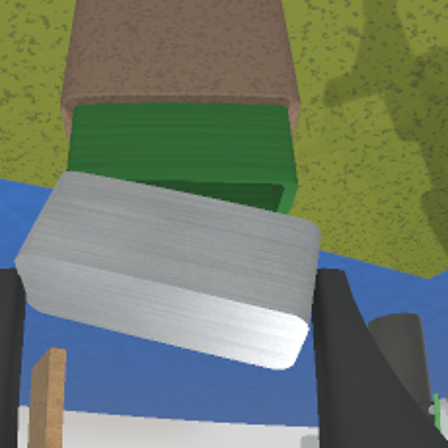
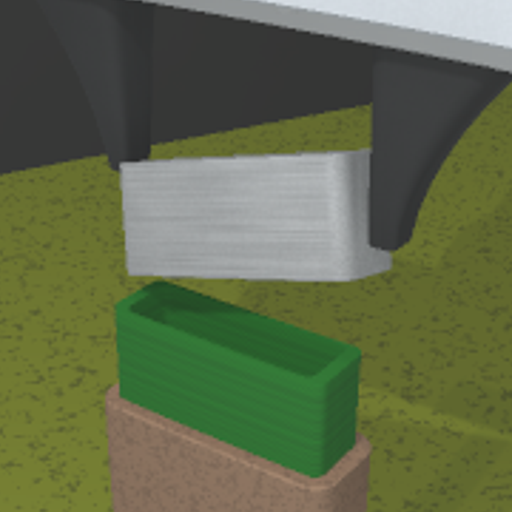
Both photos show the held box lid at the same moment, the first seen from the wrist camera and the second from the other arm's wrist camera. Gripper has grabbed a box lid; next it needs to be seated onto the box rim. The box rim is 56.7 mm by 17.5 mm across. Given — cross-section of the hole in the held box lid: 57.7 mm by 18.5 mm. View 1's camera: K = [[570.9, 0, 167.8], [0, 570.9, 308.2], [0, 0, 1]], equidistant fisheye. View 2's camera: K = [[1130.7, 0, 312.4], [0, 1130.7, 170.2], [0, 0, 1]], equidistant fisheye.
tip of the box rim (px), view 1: (181, 199)
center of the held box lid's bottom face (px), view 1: (185, 225)
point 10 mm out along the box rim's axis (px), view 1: (182, 234)
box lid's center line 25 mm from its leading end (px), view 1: (156, 312)
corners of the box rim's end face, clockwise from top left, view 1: (63, 181), (300, 182), (287, 217), (73, 217)
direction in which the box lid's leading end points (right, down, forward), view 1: [0.25, -0.80, 0.55]
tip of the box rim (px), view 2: (233, 328)
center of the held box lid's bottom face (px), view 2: (254, 272)
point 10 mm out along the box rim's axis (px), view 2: (233, 288)
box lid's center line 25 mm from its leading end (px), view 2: (247, 158)
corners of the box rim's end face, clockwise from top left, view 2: (110, 306), (158, 278), (365, 349), (323, 386)
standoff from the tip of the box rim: 11.2 mm
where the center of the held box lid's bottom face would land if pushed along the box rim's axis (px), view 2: (253, 316)
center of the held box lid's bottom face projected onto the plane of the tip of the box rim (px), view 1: (184, 184)

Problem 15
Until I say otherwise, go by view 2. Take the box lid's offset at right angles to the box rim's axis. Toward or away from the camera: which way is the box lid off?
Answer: Away from the camera

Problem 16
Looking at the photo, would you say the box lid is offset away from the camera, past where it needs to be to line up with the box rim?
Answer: Yes

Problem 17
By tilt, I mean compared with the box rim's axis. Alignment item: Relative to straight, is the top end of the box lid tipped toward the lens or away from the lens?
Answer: The top end is tipped 20° away from the lens.

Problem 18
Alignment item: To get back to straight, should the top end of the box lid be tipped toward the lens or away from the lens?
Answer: The top end should be tipped 20° toward the lens.

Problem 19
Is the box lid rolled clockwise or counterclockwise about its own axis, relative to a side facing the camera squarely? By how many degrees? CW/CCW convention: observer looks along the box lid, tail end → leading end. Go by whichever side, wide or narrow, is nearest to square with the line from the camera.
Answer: clockwise, 36°

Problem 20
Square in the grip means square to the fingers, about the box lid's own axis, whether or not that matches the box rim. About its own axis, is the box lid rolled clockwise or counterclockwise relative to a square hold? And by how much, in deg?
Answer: clockwise, 2°

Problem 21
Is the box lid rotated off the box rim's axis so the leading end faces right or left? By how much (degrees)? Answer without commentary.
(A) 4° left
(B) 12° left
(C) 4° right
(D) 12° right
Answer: C

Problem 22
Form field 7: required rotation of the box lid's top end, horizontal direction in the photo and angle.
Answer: Right, 4°

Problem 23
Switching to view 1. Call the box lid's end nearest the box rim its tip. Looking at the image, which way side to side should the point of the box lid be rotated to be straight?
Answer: Left
